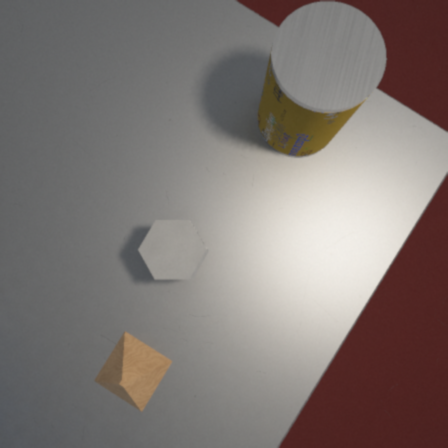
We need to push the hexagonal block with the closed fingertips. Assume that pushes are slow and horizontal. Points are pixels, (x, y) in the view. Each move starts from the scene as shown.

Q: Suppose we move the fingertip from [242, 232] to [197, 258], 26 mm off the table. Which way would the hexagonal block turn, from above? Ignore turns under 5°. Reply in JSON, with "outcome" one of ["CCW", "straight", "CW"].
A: {"outcome": "CW"}

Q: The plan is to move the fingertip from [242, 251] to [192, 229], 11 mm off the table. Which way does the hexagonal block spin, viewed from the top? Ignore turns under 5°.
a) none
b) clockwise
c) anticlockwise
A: c

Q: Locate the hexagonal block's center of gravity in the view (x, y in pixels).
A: [175, 250]

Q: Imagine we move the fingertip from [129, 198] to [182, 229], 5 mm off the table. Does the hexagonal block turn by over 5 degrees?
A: Yes

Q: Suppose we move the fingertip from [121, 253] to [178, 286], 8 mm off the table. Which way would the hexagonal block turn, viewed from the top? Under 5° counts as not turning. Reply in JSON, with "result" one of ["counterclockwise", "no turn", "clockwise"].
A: {"result": "counterclockwise"}

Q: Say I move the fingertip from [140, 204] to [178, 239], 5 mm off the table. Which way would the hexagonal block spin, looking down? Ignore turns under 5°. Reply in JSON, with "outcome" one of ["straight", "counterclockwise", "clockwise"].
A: {"outcome": "clockwise"}

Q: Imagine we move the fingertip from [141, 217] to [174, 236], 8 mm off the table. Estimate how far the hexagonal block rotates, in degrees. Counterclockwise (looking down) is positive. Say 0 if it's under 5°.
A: -37

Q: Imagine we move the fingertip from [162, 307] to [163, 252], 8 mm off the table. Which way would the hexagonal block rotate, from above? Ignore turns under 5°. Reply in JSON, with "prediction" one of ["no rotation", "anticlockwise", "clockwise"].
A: {"prediction": "clockwise"}

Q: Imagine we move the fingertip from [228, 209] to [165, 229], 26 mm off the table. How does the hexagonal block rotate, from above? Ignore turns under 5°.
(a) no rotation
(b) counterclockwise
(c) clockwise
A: b

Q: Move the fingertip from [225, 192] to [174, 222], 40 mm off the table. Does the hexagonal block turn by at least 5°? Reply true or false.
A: true

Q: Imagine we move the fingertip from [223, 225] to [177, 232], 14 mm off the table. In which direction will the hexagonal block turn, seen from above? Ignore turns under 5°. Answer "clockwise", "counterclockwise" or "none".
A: counterclockwise
